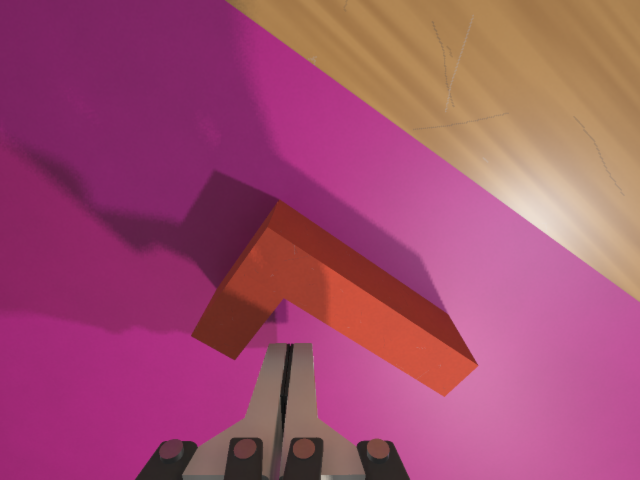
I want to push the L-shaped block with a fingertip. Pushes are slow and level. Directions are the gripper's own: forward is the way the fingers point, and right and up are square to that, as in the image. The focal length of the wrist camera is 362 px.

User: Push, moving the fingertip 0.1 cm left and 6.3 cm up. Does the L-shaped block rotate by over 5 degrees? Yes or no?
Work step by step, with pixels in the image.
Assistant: The push goes from (291, 371) to (279, 171).
In the image, it goes mostly up.
The center of mass is at (330, 294). Projected to the push's height, it's at (330, 304).
The push's line passes left of the center of mass.
Pushing up, left of the center of mass, turns it clockwise.
Answer: Yes

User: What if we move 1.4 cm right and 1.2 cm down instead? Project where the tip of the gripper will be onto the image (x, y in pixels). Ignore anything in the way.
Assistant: (336, 399)

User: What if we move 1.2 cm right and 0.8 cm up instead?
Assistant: (328, 349)
